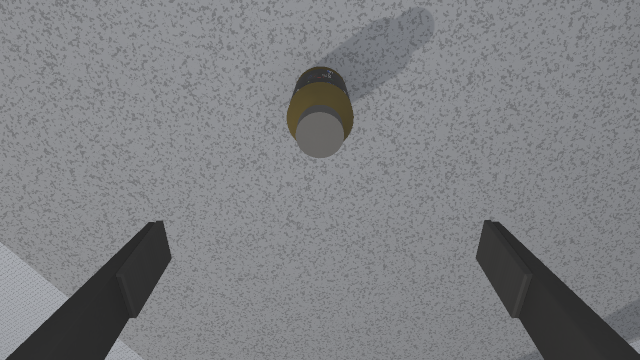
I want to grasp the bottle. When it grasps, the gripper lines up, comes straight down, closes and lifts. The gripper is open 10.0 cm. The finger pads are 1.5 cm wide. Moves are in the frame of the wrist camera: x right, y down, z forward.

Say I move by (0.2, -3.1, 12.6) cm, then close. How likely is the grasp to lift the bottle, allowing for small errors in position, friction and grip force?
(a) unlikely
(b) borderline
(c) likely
a
